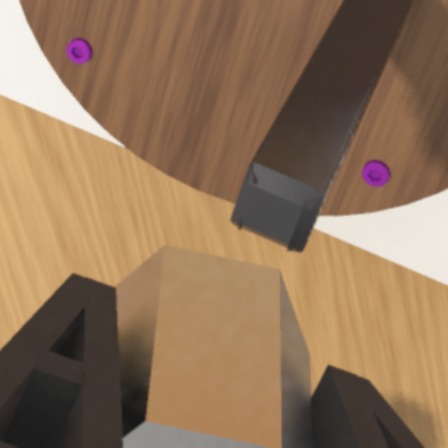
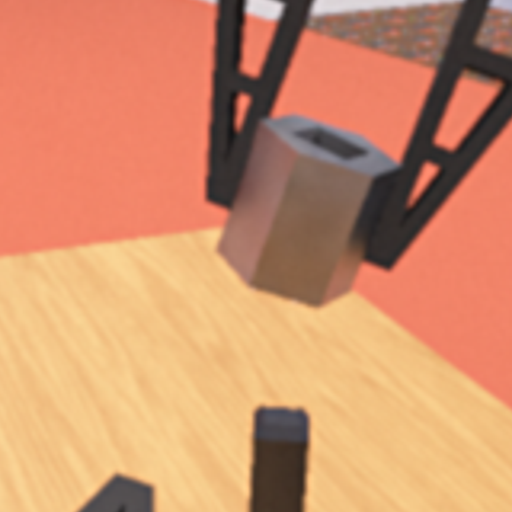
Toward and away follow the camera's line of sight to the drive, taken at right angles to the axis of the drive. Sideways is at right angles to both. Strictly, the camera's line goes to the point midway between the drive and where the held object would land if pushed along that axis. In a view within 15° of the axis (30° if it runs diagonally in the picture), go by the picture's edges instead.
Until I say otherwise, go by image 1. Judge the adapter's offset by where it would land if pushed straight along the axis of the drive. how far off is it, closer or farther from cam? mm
closer, 1.4 mm
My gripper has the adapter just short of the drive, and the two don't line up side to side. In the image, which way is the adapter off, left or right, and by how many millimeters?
Left, 1.4 mm
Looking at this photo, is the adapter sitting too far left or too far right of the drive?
It's sitting too far left.
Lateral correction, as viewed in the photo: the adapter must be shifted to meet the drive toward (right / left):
Right
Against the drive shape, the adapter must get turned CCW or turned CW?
CCW
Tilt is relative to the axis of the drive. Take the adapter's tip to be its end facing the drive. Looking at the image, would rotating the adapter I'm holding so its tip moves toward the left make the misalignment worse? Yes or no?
Yes
